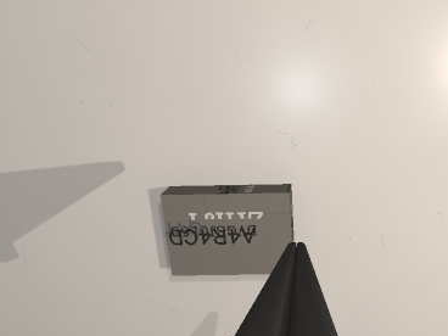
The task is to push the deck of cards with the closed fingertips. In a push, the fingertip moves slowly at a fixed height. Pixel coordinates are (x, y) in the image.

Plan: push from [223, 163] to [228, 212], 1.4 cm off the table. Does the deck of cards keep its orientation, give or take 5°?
Yes.
